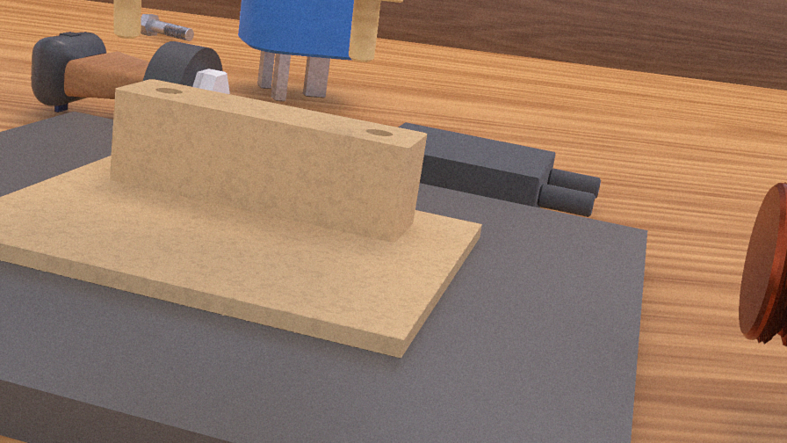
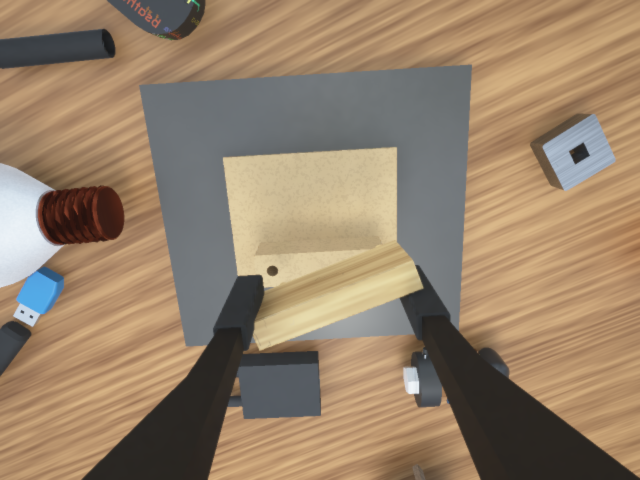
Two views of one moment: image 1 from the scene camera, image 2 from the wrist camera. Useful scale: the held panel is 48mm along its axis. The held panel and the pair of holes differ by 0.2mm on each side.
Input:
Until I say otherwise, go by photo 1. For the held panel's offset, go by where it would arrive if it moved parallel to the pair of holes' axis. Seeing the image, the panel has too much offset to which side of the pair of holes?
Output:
The left
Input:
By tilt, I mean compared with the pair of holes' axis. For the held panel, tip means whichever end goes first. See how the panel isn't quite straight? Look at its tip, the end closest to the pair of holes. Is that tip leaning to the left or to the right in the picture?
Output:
Right
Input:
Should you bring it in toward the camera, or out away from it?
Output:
Out away from it
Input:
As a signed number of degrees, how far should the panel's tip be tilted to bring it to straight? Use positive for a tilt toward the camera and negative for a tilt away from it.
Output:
+7°
